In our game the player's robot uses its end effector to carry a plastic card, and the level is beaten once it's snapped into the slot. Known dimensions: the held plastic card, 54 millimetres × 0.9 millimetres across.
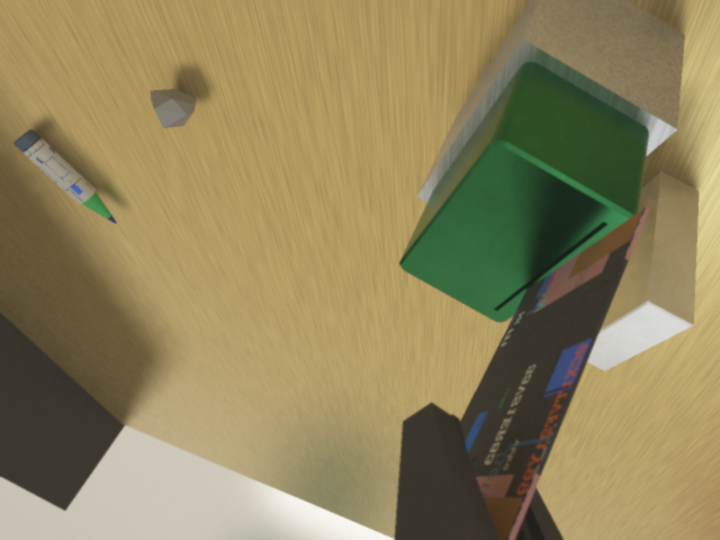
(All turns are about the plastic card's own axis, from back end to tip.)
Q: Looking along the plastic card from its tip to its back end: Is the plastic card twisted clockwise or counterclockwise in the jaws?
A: Clockwise

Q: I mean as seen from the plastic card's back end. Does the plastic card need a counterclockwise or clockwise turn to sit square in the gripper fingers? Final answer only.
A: Clockwise
